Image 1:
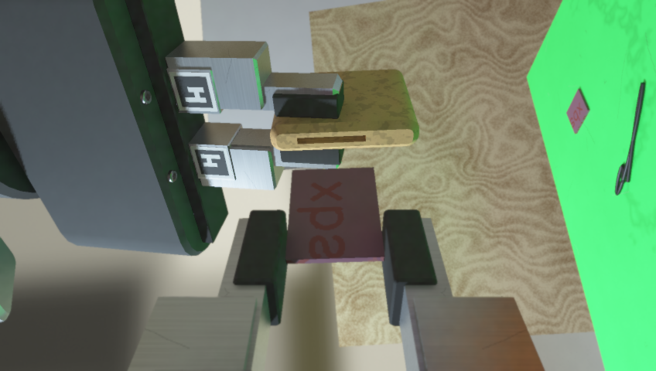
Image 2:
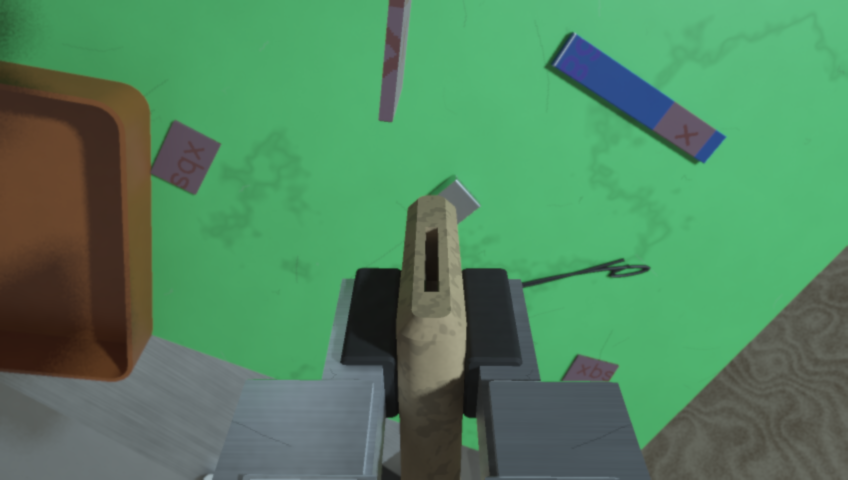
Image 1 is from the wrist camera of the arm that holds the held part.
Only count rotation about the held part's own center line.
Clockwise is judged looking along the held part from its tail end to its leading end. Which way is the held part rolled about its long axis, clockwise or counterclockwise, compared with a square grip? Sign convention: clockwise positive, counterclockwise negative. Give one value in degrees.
-2
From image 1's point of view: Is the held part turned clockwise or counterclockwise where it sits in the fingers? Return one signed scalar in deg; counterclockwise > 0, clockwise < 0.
+2
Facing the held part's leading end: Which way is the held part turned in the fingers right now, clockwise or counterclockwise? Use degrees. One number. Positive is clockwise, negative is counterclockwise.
+2
